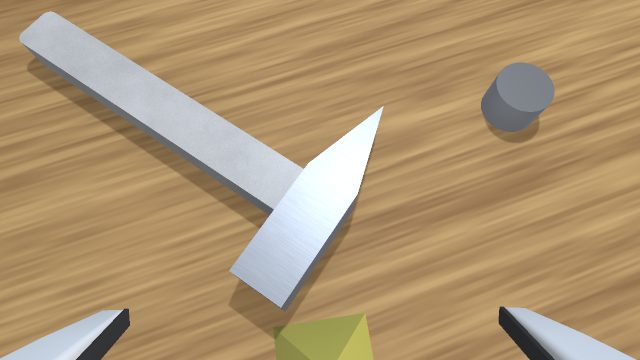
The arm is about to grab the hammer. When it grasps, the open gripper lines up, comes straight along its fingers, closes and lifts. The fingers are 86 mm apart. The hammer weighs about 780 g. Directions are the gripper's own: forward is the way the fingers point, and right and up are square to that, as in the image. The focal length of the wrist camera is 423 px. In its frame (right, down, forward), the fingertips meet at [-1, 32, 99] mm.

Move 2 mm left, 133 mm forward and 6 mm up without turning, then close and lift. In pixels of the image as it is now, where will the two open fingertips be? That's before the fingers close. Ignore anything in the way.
[232, 187] and [391, 186]

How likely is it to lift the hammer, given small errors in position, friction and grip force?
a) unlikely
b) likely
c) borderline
a

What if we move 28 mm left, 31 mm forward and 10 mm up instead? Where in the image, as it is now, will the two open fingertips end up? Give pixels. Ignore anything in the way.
[78, 235] and [365, 233]

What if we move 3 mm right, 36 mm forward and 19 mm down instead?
[192, 319] and [457, 318]

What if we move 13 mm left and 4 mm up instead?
[70, 302] and [442, 300]

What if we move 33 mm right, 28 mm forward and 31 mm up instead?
[278, 168] and [577, 167]
